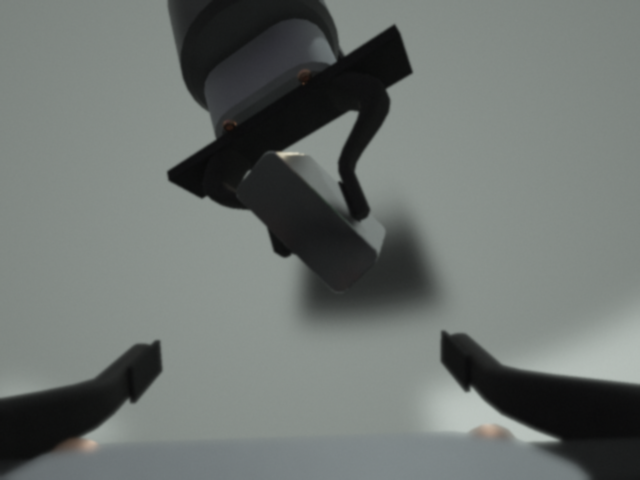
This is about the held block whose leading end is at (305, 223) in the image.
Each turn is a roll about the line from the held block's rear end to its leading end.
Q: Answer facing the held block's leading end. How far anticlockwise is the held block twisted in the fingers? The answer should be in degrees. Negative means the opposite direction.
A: 18.9
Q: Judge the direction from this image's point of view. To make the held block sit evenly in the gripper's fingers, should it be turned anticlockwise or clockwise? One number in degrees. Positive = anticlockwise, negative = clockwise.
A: -18.9
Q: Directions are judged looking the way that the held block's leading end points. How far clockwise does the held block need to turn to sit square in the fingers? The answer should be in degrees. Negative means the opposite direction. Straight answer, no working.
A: -18.9
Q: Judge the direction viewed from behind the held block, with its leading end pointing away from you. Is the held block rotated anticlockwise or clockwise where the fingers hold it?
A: Clockwise
